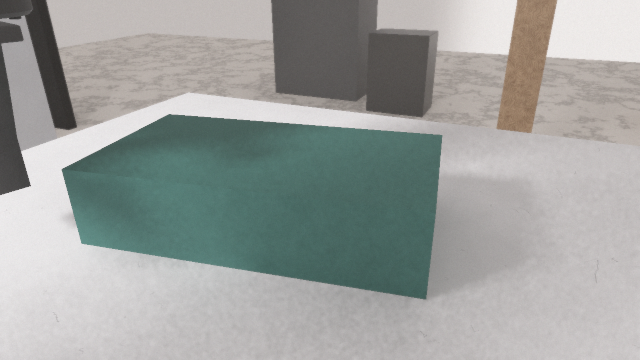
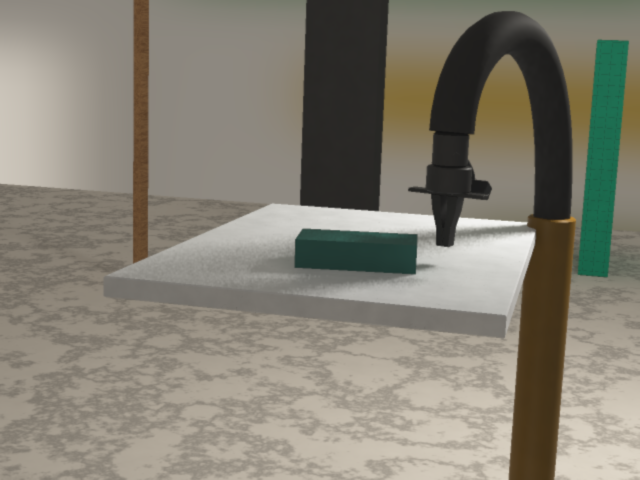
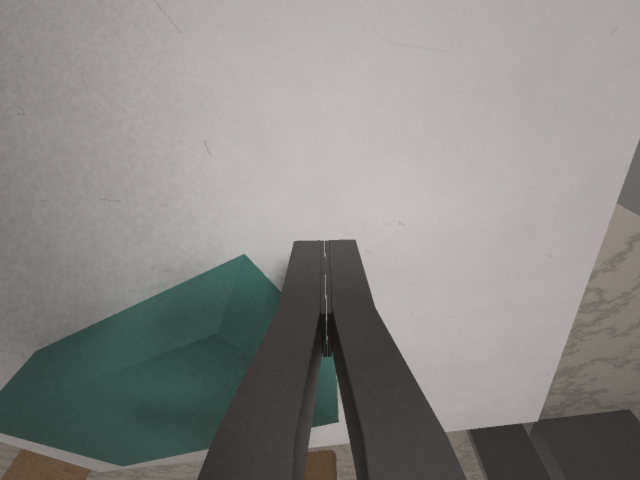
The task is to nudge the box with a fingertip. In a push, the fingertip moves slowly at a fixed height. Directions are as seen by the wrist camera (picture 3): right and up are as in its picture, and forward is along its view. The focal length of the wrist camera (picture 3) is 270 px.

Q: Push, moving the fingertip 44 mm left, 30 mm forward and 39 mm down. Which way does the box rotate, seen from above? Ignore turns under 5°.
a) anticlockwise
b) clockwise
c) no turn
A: c

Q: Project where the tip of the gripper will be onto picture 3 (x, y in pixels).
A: (227, 342)
